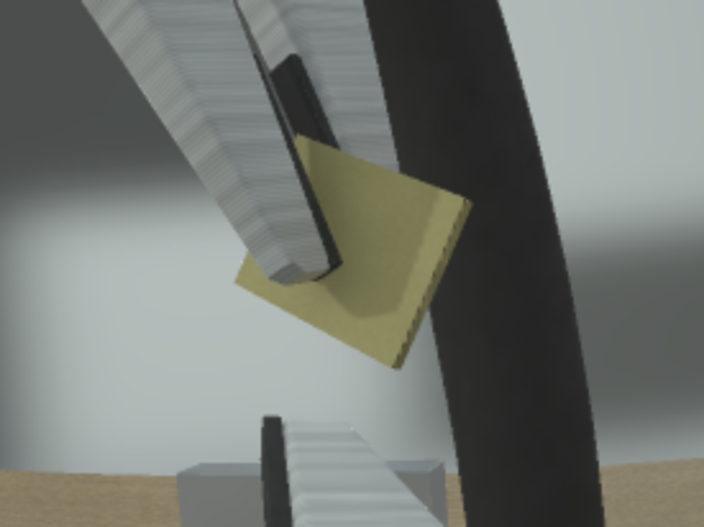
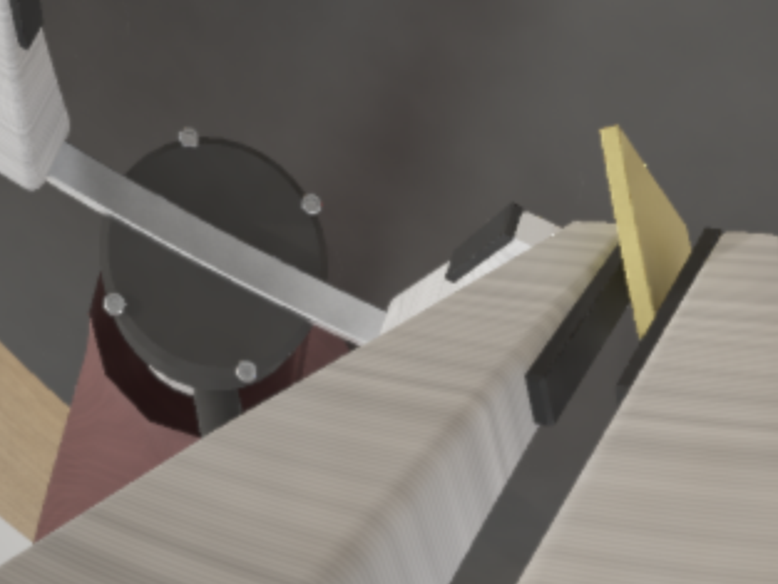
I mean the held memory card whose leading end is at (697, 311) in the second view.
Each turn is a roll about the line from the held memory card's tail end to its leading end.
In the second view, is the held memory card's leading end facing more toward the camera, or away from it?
away

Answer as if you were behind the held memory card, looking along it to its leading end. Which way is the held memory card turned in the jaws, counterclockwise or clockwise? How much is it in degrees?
20 degrees counterclockwise
